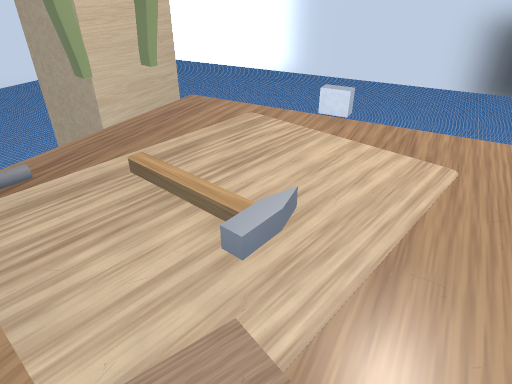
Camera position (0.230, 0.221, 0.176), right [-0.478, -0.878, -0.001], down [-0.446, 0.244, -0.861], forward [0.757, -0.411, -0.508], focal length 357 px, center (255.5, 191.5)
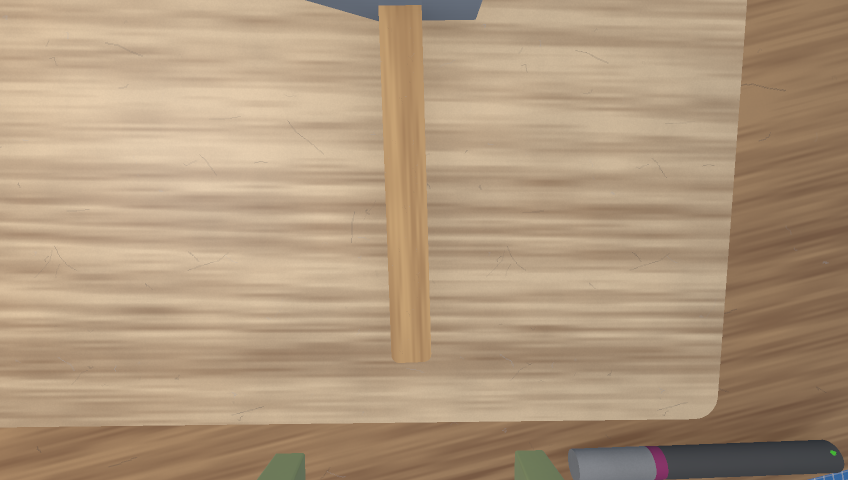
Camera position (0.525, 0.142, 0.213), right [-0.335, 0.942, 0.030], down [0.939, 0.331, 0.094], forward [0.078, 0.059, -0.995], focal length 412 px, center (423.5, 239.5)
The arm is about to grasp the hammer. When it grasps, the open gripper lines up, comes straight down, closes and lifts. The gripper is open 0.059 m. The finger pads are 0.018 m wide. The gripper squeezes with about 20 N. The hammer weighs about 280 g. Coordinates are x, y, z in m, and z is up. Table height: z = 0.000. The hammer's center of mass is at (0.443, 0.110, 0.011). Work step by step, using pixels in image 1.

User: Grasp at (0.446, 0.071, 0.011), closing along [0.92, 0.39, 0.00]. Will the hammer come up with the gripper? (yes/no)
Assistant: Open fingertips: (261, 192) and (318, 214)
Their height above the table: 0.011 m
Way in: clear.
The fingers overlap it by 0.011 m from their tips.
Width at the pads: 0.012 m
Once gripped, the pads press on it about 15° from head-on.
Weight: about 280 g
Center of mass: (250, 217), 0.038 m horizontally from the middle of where it's gripped
The pads can hold that.
Answer: yes
